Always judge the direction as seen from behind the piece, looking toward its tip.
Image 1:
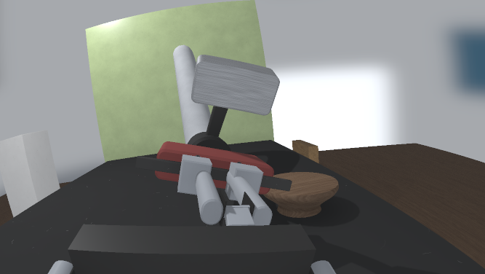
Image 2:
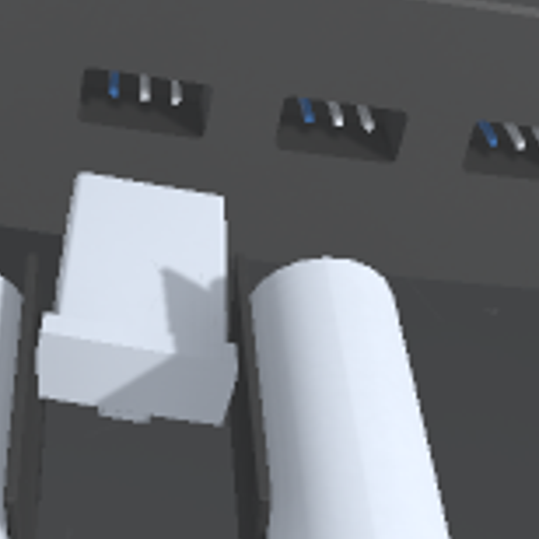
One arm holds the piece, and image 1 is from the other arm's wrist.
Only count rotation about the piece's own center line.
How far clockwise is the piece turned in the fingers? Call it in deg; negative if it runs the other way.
11
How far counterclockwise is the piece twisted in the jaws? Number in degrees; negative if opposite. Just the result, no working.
-11
